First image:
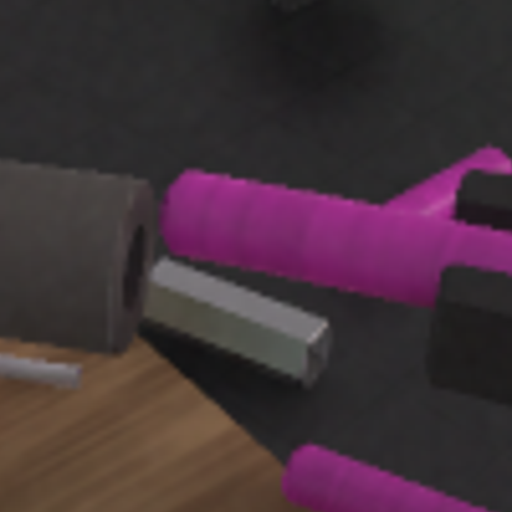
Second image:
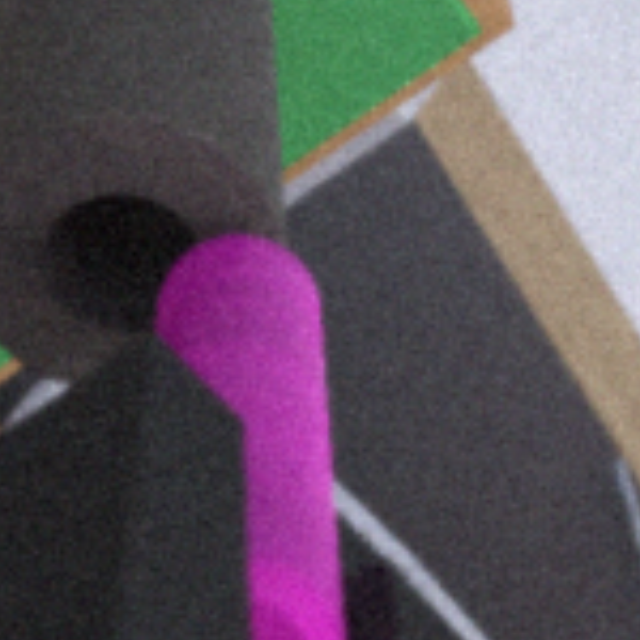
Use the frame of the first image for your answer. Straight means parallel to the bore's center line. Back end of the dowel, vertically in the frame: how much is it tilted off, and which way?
2°, down
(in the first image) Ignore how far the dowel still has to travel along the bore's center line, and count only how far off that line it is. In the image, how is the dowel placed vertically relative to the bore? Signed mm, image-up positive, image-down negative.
+7.9 mm
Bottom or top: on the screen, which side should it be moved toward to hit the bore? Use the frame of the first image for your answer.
bottom
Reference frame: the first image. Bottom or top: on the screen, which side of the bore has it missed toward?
top
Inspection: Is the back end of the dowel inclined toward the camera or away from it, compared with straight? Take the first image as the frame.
The back end is inclined 15° toward the camera.
